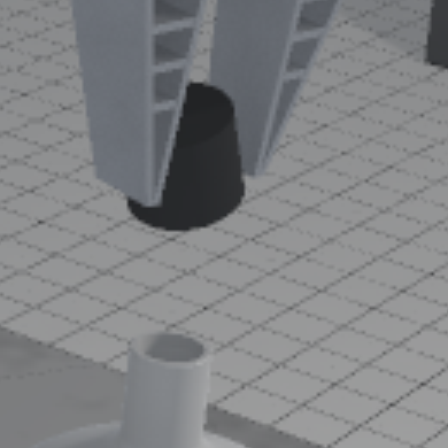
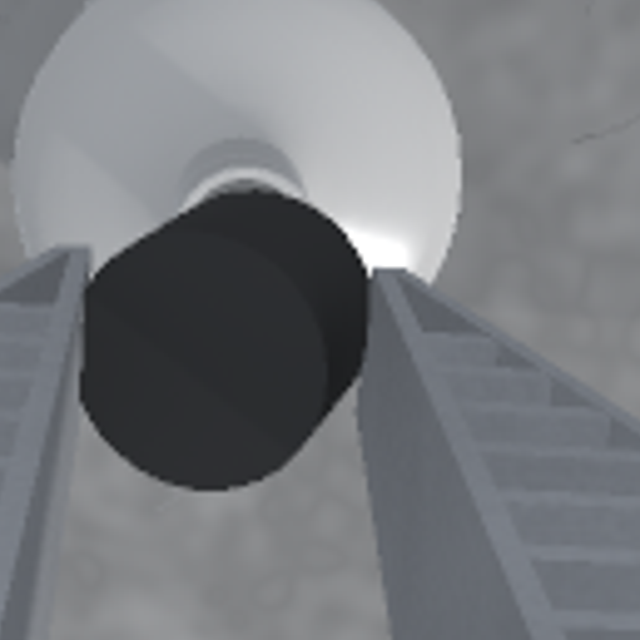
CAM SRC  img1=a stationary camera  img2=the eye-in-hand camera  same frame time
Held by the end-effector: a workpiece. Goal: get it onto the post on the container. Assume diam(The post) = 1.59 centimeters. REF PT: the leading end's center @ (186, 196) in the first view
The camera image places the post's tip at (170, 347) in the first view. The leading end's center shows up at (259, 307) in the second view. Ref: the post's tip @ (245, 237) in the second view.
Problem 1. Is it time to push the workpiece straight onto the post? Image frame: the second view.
Not yet. Swing the workpiece's back end 19° to the right, pivoting on its leading end. Then slide it straight on.
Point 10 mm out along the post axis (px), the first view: (176, 299)
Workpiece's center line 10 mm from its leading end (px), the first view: (179, 152)
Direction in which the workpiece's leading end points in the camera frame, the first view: [0.11, 0.87, 0.49]
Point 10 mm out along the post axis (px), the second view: (248, 259)
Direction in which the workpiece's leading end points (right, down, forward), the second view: [0.33, -0.27, 0.90]
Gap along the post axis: 3.06 cm
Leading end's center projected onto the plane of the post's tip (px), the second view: (248, 232)
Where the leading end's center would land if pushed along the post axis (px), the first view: (170, 346)
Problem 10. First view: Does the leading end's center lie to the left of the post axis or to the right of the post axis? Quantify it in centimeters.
Left, 0.02 cm
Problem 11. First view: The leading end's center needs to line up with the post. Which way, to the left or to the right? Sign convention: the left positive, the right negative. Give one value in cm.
-0.02
